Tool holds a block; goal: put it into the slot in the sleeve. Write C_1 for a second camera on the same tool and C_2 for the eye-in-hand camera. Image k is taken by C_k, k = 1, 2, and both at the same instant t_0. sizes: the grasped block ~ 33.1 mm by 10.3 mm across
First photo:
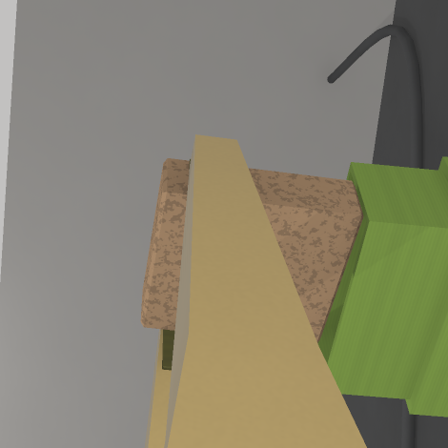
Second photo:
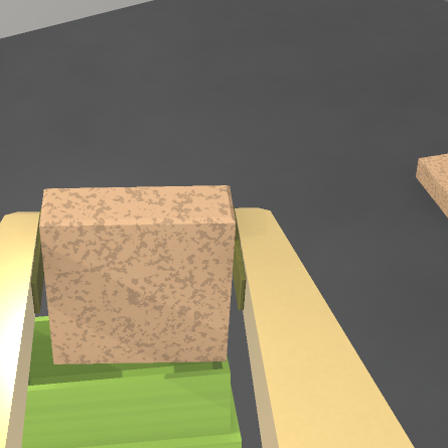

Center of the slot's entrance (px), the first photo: (335, 279)
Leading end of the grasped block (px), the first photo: (336, 266)
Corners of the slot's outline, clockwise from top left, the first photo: (350, 170), (366, 222), (321, 383), (311, 324)
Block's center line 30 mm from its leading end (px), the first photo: (181, 248)
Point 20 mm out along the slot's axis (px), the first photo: (234, 270)
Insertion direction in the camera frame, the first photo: [0.99, 0.09, 0.05]
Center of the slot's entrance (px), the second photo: (117, 344)
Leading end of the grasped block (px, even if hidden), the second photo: (139, 345)
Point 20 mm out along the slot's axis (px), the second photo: (109, 269)
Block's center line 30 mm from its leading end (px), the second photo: (137, 228)
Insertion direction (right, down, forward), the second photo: [0.06, 0.82, 0.57]
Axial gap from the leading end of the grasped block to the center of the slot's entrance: 1.0 mm
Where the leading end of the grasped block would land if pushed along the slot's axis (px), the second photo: (139, 348)
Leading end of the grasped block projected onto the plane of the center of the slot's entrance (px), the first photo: (341, 266)
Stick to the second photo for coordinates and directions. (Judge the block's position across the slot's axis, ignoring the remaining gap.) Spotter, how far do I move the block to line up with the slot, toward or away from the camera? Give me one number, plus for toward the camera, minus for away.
-1.5 mm
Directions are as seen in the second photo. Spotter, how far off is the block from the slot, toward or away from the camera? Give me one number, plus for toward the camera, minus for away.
+1.5 mm
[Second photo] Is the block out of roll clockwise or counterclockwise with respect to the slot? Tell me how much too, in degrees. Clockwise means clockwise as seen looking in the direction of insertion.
Clockwise, 3.0 degrees
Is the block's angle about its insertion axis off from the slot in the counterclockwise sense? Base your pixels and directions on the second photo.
No.
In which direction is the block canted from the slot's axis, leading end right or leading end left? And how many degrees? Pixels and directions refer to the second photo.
Left, 2.6 degrees
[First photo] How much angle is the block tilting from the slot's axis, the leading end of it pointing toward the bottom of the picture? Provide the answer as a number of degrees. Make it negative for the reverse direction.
1.3
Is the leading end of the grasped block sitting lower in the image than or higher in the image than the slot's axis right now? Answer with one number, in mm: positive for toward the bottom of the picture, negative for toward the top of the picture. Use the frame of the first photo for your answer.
-2.6
